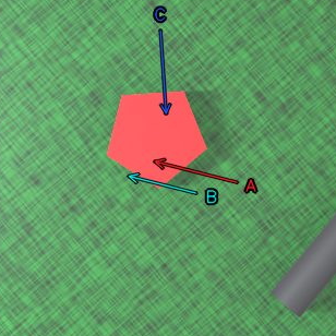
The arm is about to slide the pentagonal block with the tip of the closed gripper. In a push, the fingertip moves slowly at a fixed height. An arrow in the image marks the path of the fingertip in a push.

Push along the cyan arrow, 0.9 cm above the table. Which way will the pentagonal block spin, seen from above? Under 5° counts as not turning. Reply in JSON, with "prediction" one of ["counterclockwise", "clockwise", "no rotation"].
{"prediction": "clockwise"}

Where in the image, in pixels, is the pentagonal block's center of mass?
(154, 135)

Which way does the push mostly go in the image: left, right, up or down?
left

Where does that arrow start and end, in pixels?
From (196, 193) to (129, 176)
